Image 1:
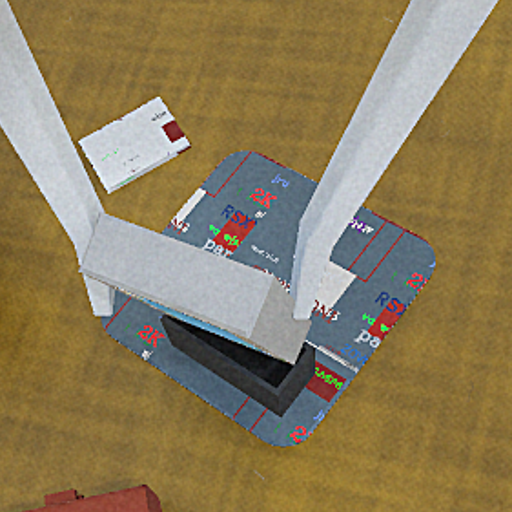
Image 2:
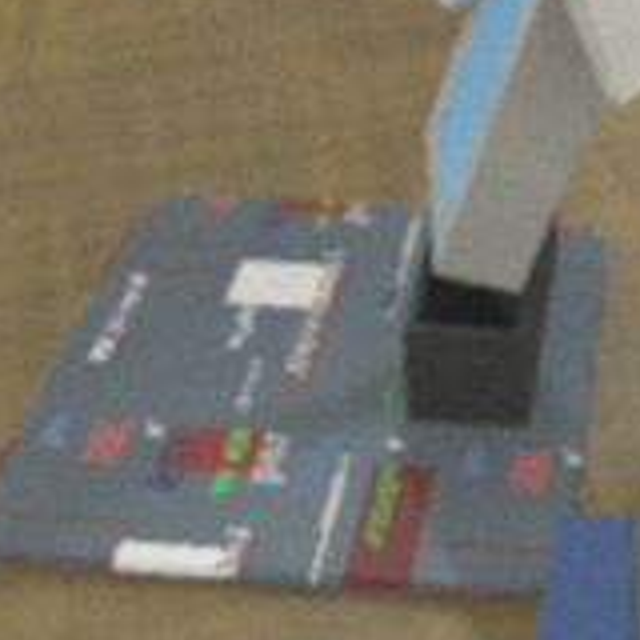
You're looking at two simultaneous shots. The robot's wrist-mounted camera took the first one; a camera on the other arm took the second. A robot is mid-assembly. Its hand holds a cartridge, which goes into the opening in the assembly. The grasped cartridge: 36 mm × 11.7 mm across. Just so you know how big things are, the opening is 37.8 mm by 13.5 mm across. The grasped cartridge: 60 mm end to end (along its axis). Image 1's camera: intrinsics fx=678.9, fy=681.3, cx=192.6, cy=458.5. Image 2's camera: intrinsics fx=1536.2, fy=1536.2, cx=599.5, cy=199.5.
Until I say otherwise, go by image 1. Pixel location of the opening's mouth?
(235, 333)

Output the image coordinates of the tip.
(240, 319)

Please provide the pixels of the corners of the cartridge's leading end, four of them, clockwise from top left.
(190, 280), (307, 324), (292, 360), (177, 315)

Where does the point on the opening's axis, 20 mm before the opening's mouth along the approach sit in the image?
(225, 295)

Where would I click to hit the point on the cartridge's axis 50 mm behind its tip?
(186, 282)

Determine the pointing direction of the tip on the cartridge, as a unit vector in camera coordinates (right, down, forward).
[0.28, -0.05, 0.96]

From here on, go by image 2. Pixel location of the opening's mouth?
(485, 239)

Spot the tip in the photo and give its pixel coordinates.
(468, 211)

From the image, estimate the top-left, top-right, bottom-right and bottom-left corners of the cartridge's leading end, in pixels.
(430, 140), (493, 155), (511, 291), (439, 275)

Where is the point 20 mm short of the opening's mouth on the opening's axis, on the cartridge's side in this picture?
(481, 121)

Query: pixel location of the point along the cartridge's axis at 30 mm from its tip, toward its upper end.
(539, 28)

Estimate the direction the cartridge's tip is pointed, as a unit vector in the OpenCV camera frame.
[-0.35, 0.80, 0.48]

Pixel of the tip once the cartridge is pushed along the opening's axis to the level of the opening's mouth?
(469, 235)

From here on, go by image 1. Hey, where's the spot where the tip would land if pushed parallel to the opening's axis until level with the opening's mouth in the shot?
(242, 327)

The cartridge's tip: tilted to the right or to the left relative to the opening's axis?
right

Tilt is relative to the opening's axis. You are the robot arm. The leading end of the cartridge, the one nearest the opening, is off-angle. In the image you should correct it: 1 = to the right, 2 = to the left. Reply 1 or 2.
2

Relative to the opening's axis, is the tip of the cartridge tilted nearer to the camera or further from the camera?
further

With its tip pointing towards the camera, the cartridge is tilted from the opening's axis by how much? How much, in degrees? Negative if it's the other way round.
-18

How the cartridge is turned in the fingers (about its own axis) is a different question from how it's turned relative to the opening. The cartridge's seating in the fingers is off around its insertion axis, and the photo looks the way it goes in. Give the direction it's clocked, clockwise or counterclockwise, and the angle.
clockwise, 22°

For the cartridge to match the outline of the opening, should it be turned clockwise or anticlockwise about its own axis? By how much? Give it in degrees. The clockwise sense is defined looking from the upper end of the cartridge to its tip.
clockwise, 11°

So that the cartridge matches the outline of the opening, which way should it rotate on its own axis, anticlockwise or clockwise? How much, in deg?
clockwise, 11°

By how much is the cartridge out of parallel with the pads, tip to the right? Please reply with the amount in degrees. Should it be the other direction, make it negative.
16

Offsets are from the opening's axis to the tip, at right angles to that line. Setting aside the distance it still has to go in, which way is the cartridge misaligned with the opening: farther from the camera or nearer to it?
Farther

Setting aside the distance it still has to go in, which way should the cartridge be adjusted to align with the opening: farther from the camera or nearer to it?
Nearer

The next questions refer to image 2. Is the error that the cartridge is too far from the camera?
Yes

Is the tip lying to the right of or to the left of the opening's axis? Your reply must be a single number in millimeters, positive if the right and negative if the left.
-2.3

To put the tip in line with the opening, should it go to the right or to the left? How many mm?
right, 2.3 mm
